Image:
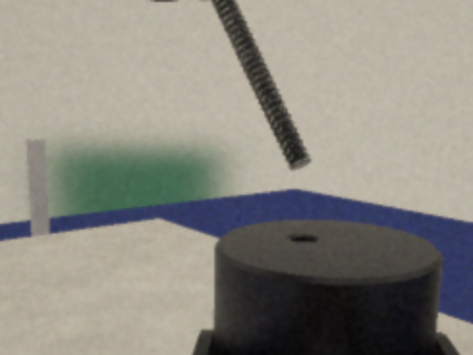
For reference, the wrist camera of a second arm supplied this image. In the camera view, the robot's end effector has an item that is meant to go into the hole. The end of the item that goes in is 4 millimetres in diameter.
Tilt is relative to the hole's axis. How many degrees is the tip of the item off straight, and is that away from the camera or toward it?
19°, toward the camera

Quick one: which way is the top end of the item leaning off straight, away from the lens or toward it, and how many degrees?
Away from the lens, 19°

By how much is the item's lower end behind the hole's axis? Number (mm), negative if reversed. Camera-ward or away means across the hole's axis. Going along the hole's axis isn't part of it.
-5.0

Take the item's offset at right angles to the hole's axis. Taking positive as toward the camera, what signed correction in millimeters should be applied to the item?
-5.0 mm
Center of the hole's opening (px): x=303, y=238
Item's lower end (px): x=301, y=165
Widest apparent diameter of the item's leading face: 25 px
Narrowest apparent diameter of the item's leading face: 5 px
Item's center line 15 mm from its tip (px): x=262, y=82
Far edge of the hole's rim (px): x=303, y=234
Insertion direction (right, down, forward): [-0.04, 0.99, 0.17]
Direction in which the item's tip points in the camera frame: [0.42, 0.90, -0.15]
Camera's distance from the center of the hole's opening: 8.6 cm
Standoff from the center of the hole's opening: 12.9 mm
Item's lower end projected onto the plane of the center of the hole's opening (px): x=298, y=245
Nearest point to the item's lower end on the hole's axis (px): x=306, y=162
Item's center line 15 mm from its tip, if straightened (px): x=304, y=66
